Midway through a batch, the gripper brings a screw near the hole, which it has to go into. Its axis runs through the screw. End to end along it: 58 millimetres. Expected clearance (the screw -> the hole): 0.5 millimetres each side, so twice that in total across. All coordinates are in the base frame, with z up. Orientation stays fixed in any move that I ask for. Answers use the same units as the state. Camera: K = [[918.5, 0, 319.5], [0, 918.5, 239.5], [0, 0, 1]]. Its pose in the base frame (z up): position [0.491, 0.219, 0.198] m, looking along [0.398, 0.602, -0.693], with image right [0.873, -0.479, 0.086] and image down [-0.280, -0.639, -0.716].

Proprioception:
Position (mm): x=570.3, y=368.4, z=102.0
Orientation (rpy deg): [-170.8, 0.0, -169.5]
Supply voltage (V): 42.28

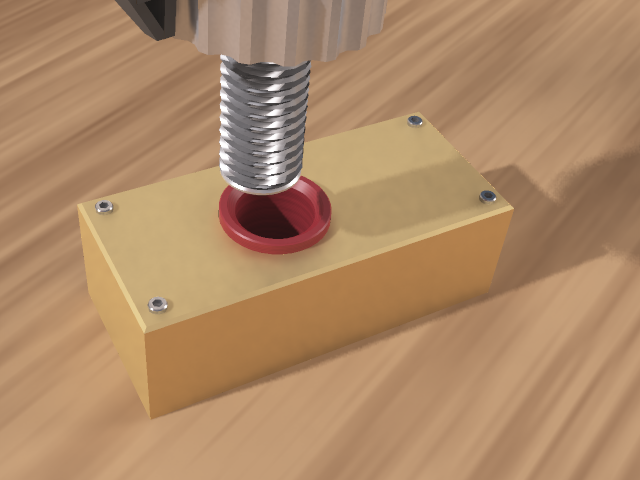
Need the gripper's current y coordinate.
368.4
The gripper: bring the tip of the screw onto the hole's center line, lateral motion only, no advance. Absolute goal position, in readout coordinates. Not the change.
x=578.9, y=375.1, z=102.0
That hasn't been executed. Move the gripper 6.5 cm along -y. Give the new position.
x=570.3, y=303.4, z=102.0
